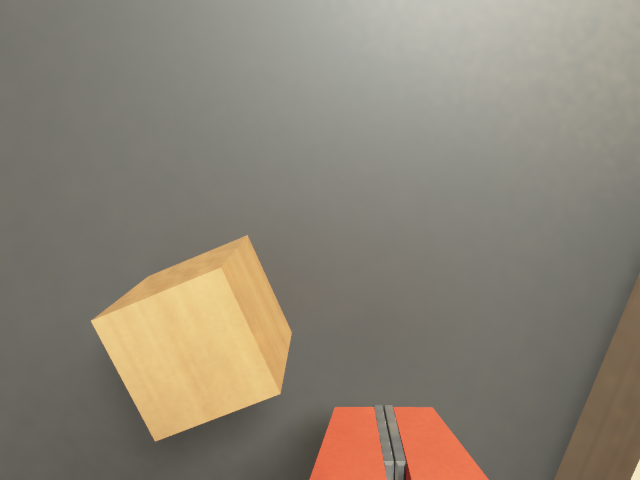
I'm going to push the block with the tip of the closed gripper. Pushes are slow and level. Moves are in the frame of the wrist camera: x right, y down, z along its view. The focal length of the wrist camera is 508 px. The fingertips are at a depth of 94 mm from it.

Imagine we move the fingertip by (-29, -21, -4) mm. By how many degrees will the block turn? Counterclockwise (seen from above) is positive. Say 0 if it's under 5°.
32
